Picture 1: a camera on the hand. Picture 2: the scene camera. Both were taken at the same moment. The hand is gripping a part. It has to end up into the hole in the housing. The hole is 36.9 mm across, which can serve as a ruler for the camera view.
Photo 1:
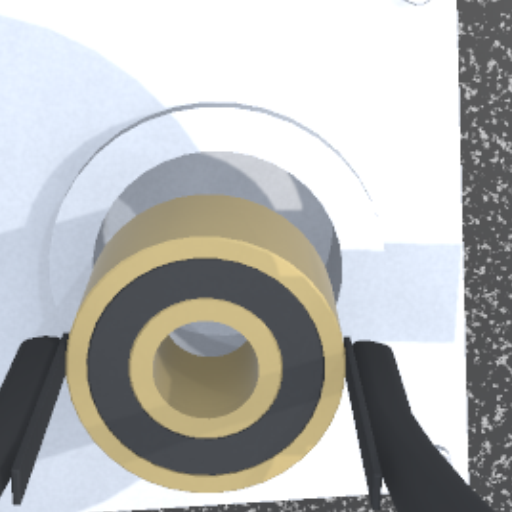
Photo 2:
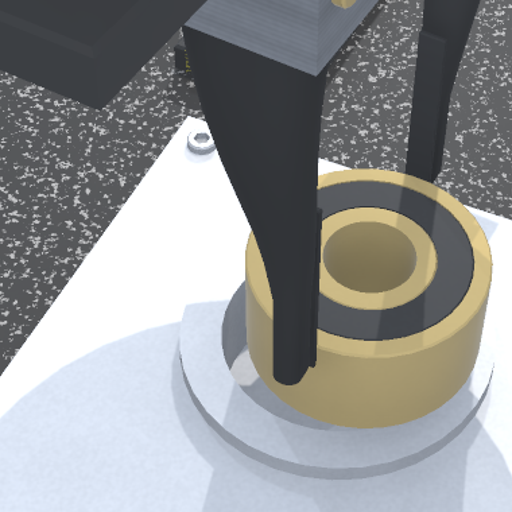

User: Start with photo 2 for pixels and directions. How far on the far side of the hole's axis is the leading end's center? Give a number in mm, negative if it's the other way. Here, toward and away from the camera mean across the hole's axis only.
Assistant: -3
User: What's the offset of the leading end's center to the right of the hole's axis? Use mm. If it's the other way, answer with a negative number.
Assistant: +4
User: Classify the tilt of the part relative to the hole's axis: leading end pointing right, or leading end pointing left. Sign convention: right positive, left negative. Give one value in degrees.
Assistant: 0.0
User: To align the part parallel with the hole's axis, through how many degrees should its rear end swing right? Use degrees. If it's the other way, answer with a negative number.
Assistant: 0.0
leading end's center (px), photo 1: (209, 313)
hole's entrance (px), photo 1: (217, 271)
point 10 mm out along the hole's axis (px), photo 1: (215, 299)
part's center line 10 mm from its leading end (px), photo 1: (207, 344)
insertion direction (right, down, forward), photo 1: [0.00, -0.25, 0.97]
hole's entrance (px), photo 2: (339, 332)
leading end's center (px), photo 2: (364, 329)
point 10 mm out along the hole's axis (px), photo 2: (342, 292)
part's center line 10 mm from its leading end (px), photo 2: (367, 288)
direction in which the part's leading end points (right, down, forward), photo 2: [-0.10, 0.69, 0.72]
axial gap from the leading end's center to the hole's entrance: 5 mm
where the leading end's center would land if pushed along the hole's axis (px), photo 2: (362, 347)
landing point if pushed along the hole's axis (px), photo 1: (210, 300)
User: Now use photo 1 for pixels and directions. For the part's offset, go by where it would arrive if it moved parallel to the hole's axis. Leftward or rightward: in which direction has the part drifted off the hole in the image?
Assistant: Leftward
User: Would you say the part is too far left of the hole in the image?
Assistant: Yes
